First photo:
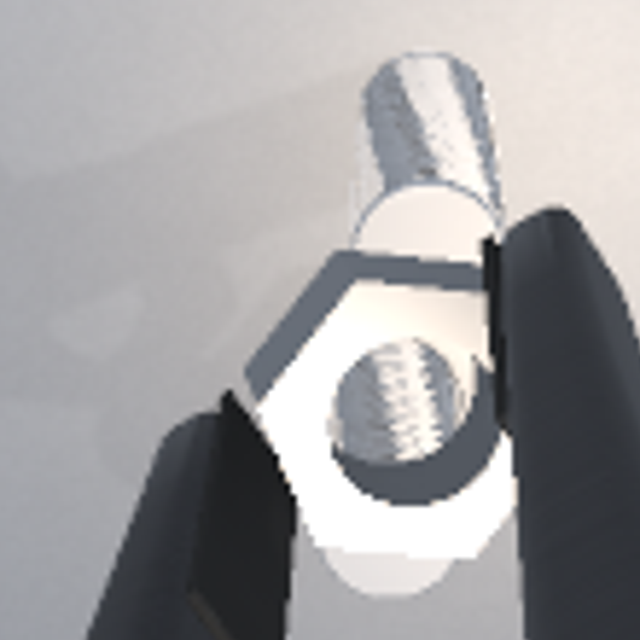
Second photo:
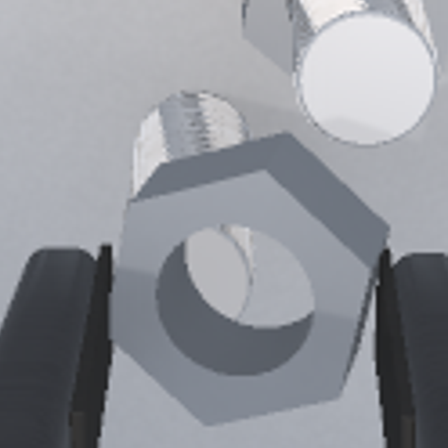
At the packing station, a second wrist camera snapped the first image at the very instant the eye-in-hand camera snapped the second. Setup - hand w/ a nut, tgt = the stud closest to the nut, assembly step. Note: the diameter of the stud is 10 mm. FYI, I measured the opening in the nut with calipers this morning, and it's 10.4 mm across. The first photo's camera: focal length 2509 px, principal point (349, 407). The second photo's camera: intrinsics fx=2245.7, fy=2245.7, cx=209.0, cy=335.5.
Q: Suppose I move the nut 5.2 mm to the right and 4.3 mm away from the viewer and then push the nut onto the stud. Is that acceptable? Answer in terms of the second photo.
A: No. That move goes the wrong way. Swing the nut's rear end 11° to the right, pivoting on its leading end. Move the nut 5.2 mm to the left and 4.3 mm away from the viewer. Then push it straight on.
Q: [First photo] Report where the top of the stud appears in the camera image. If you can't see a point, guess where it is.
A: (428, 254)
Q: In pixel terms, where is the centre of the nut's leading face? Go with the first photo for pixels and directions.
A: (391, 382)
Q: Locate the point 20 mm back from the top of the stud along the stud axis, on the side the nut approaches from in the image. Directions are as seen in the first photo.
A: (431, 376)
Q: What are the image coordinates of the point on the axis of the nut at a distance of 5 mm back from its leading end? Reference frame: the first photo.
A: (405, 405)
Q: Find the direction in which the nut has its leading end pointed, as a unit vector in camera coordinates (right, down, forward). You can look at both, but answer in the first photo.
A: [-0.15, -0.28, 0.95]
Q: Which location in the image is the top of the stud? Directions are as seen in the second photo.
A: (183, 283)
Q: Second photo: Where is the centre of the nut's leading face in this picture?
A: (260, 256)
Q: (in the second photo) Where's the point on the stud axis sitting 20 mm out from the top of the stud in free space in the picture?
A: (173, 401)
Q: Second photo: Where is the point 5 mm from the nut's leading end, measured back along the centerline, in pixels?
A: (245, 282)
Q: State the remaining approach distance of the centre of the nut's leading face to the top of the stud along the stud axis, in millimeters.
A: 5.3 mm
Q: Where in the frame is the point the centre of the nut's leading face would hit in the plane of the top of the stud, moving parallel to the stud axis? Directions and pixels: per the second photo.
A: (260, 229)
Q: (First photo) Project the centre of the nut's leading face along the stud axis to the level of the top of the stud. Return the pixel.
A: (392, 350)
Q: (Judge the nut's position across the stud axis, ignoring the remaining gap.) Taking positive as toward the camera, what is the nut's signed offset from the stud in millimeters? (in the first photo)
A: -6.4 mm
